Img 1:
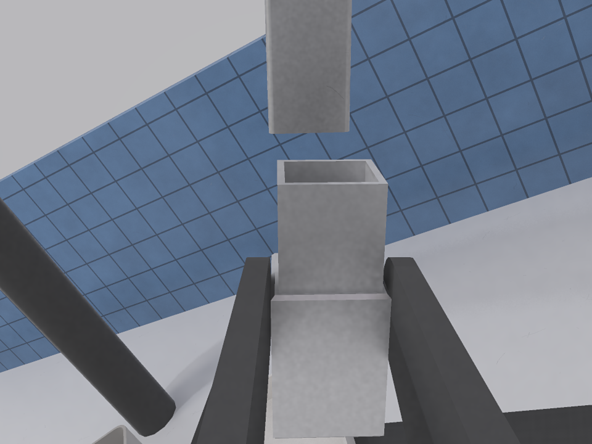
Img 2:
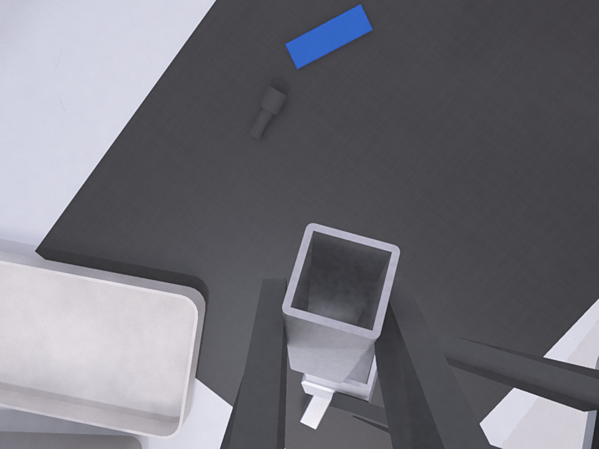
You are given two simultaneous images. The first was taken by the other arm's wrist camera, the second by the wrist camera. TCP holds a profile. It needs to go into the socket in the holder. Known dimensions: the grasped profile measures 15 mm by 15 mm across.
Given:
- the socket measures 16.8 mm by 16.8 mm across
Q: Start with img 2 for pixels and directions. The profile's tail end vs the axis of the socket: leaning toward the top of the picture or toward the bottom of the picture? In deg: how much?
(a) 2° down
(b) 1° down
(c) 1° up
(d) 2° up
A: a
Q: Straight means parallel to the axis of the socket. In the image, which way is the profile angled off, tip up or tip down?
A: Tip up
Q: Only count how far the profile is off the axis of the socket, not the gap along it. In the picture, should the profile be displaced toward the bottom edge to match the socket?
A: No
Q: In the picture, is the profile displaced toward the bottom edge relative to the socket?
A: Yes
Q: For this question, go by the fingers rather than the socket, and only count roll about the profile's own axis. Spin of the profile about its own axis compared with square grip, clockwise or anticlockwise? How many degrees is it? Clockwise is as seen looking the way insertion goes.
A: Clockwise, 16°
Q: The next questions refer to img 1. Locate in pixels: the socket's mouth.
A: (328, 171)
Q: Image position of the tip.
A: (306, 123)
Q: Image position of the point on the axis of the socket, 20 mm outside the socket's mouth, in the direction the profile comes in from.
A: (330, 63)
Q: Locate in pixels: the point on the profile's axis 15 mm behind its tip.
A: (306, 44)
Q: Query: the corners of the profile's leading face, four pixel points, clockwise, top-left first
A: (268, 116), (340, 115), (350, 132), (268, 134)
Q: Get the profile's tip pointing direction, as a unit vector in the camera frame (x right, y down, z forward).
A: [0.01, 0.93, 0.38]
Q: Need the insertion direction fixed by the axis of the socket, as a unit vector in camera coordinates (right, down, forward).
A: [0.00, 0.95, 0.32]
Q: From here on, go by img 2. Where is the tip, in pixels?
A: (323, 349)
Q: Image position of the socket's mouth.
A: (346, 347)
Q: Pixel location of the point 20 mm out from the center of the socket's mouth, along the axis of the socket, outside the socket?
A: (347, 333)
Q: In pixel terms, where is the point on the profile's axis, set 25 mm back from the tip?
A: (326, 334)
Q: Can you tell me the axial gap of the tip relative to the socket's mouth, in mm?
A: 8 mm
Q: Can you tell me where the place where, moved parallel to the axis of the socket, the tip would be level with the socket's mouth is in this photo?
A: (323, 354)
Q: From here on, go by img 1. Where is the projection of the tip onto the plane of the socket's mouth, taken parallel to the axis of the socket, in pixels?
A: (306, 164)
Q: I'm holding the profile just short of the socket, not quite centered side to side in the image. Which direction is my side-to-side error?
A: Leftward.
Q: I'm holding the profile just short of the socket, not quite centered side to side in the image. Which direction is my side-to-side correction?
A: Rightward.
